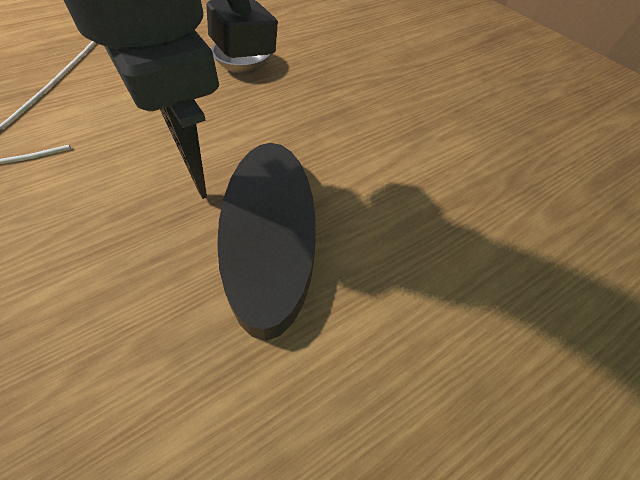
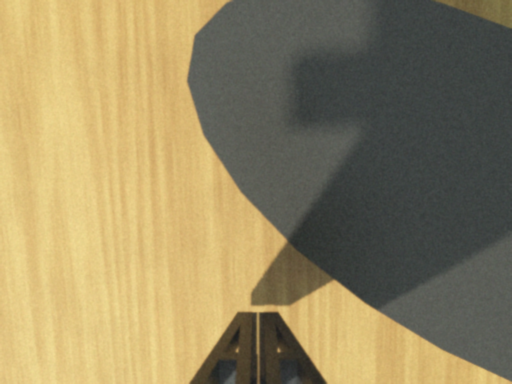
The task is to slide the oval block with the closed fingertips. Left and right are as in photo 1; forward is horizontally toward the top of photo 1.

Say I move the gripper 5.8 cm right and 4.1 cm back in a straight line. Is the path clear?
No.
